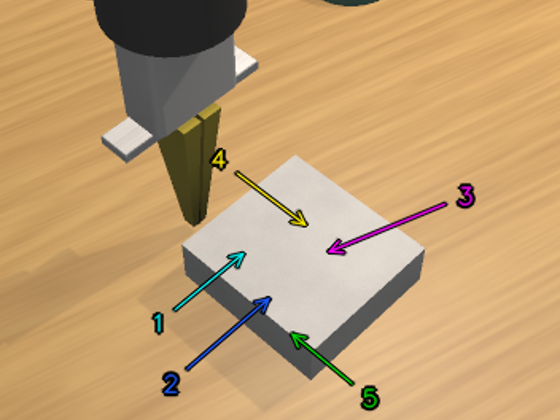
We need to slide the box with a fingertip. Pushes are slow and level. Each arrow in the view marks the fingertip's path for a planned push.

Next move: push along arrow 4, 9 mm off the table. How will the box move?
It slides, and turns clockwise by about 15° (seen from above).
